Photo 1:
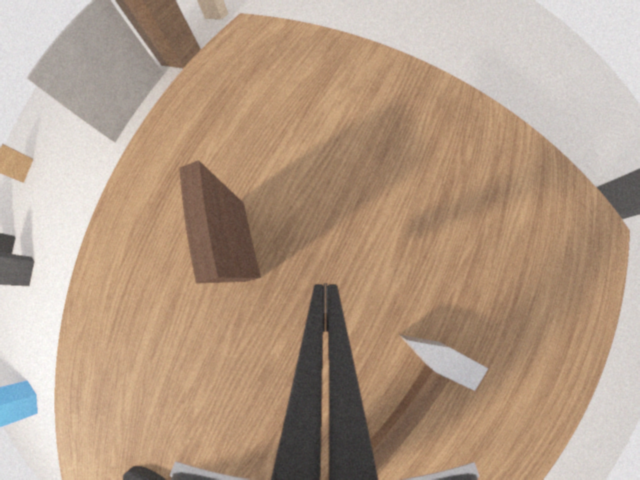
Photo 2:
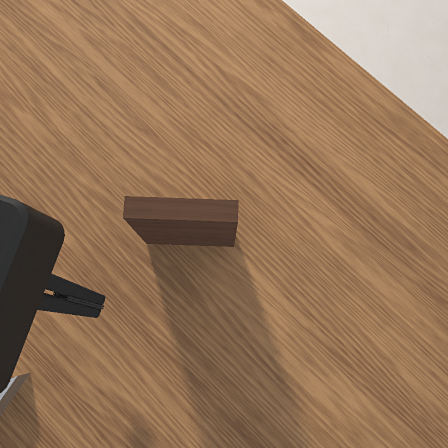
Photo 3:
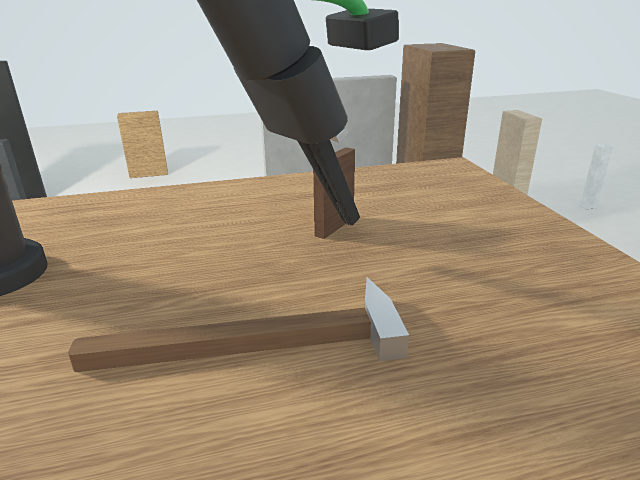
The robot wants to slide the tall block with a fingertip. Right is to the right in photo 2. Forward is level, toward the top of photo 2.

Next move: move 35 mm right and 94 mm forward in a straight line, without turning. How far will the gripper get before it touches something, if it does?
About 48 mm
